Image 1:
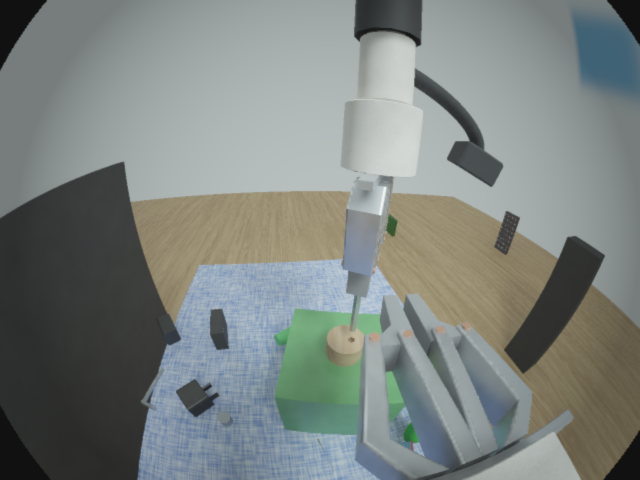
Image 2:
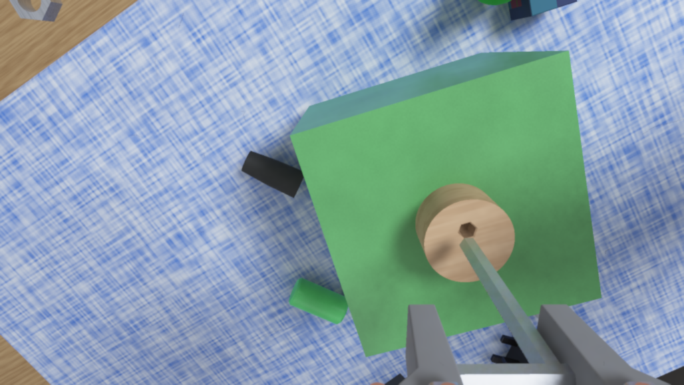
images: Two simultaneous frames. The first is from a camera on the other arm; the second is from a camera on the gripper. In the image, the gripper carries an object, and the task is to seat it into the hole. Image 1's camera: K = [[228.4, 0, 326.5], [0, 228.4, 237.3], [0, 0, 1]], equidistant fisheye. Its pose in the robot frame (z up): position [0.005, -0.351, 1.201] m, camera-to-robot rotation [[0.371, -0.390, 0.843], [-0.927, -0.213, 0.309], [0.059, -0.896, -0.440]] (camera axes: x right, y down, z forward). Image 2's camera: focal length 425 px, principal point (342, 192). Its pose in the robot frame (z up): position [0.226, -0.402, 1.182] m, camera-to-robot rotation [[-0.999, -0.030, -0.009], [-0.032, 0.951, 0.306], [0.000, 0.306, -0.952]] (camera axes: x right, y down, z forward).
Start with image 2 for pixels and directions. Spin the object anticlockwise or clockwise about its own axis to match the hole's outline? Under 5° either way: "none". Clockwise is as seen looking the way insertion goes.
Anticlockwise
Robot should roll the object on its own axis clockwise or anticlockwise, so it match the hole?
anticlockwise
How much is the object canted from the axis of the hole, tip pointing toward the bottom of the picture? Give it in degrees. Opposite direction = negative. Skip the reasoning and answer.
-1.5
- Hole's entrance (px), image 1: (351, 339)
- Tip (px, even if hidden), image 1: (352, 329)
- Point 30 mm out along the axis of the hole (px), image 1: (355, 321)
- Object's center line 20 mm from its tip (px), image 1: (354, 317)
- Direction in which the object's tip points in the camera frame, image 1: [-0.03, 0.90, 0.44]
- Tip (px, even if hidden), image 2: (467, 244)
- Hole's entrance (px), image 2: (467, 231)
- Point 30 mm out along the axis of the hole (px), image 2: (488, 261)
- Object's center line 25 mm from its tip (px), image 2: (486, 274)
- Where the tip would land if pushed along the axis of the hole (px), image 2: (460, 233)
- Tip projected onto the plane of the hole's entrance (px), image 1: (351, 337)
